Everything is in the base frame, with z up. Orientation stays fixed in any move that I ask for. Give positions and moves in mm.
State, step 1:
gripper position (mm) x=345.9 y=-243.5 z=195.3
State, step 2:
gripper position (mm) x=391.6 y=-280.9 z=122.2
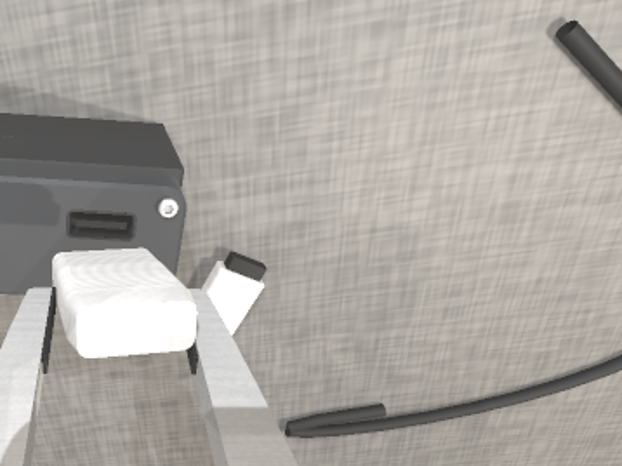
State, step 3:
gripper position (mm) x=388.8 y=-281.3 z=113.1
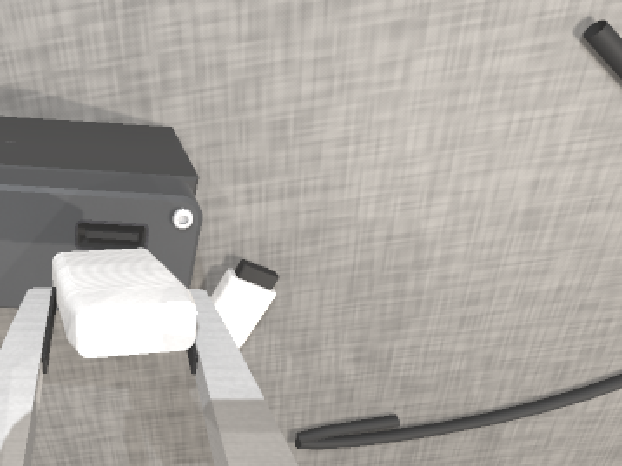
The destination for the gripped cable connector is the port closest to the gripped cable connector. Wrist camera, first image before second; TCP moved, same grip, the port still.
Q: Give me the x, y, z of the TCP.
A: x=388.8 y=-281.3 z=113.1
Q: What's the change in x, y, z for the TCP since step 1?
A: x=42.9 y=-37.8 z=-82.2
